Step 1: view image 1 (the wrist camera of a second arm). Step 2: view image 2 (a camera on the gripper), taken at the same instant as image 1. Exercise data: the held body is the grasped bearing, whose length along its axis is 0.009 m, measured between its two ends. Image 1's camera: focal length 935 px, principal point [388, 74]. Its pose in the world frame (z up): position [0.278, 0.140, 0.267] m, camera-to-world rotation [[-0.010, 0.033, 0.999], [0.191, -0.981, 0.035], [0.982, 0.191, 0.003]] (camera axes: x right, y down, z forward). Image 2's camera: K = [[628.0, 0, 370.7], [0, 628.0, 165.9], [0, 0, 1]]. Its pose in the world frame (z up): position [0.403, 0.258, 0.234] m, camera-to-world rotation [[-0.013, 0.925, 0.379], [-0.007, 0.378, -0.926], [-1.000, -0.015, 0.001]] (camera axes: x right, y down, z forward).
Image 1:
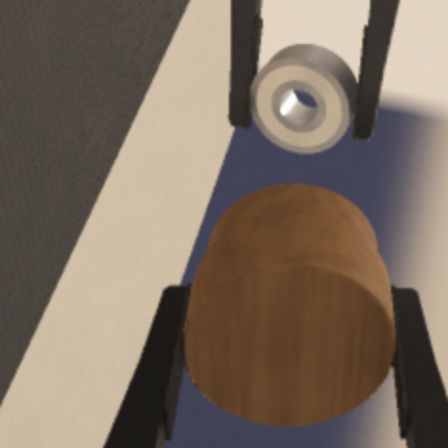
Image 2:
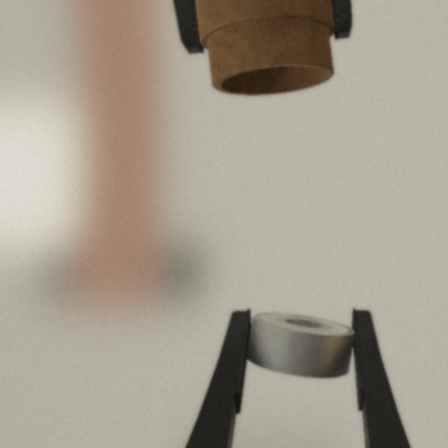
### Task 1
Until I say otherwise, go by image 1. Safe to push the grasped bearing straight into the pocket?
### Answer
Not yet. Swing the grasped bearing's tail end 17 deg left, pivoting on its leading end. Shift the grasped bearing 0.003 m to the near side. Then slide it straight in.
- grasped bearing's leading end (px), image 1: [298, 106]
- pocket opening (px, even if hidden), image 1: [293, 253]
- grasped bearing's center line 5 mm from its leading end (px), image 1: [305, 97]
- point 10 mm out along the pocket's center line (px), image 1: [294, 219]
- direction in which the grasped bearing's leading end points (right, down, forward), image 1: [-0.23, 0.39, -0.89]
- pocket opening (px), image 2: [274, 81]
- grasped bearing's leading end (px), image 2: [304, 323]
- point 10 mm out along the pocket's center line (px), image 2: [279, 122]
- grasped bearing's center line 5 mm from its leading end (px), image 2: [301, 344]
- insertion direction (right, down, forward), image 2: [-0.14, -0.99, 0.09]
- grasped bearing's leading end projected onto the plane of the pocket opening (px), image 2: [275, 83]
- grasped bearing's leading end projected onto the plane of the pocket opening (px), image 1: [292, 265]
